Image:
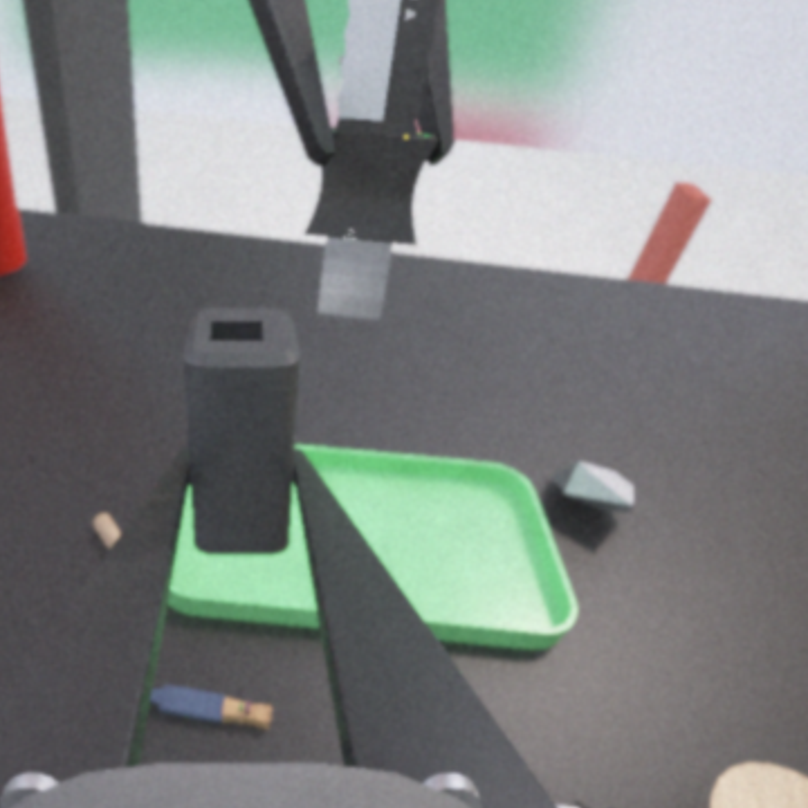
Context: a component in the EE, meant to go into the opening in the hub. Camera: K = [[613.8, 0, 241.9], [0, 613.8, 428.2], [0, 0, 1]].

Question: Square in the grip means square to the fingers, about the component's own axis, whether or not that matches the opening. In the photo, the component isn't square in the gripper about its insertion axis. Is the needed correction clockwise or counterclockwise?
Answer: Counterclockwise
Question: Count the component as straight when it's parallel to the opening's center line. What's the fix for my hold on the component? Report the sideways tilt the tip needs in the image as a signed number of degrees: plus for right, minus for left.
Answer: 3°
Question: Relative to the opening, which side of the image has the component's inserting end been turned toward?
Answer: Left
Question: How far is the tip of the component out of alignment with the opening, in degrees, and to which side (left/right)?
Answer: 3 degrees, left
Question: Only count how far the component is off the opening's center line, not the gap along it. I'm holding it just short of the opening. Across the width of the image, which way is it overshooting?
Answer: To the right.
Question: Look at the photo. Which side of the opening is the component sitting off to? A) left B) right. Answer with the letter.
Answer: B
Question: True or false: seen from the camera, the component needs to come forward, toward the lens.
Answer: False
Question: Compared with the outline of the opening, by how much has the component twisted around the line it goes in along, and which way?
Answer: Clockwise, 12°.
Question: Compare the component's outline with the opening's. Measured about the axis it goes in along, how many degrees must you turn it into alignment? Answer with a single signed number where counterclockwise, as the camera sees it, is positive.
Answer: +12 degrees
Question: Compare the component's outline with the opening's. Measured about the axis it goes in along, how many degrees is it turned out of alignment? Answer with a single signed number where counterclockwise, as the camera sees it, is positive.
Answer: -12 degrees
